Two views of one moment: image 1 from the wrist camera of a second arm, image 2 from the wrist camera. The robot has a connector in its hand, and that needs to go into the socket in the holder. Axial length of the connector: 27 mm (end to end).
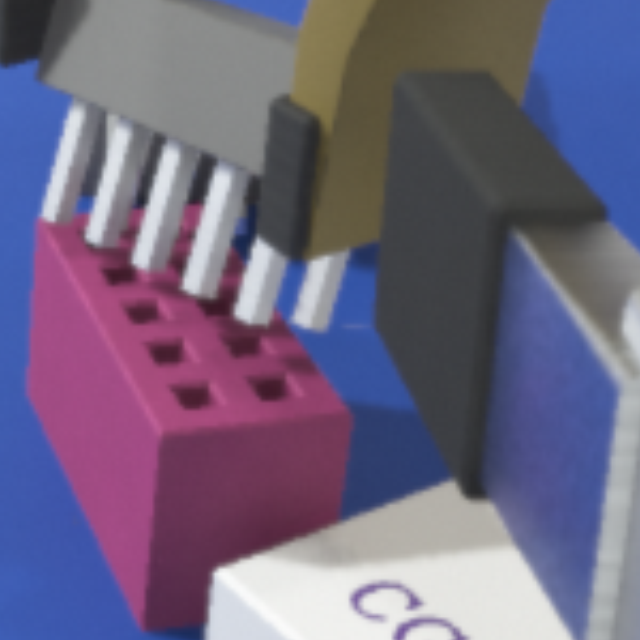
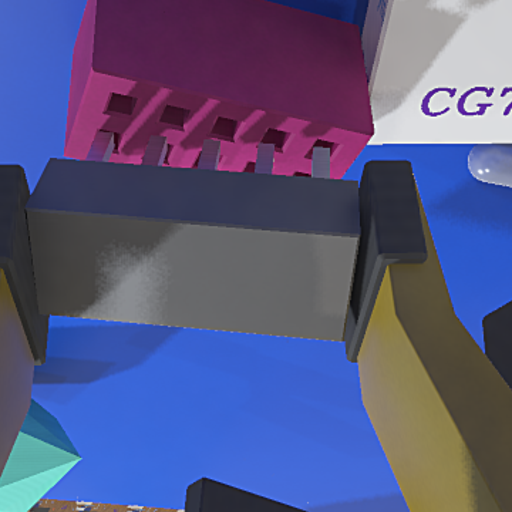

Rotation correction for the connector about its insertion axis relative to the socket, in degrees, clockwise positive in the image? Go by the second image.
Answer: +19

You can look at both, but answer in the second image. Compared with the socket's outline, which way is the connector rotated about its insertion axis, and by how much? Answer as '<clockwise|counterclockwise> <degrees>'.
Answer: counterclockwise 19

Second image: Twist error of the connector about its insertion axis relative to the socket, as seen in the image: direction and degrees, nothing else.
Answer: counterclockwise 19°

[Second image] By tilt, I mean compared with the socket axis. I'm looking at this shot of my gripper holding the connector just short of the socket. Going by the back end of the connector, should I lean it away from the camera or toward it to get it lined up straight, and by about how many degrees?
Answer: Away from the camera, 21°

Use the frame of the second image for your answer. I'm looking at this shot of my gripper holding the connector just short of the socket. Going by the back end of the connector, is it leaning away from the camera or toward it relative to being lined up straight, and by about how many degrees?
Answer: Toward the camera, 21°

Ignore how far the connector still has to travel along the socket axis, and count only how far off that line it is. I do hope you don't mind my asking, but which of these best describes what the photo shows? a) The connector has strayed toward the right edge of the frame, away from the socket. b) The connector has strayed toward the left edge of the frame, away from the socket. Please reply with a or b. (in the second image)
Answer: b

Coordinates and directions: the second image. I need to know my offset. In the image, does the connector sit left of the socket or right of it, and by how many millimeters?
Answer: Left of it, 0.9 mm

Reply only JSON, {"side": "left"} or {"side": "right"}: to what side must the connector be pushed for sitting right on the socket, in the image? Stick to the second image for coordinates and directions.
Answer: {"side": "right"}

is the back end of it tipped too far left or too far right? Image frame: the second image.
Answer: left
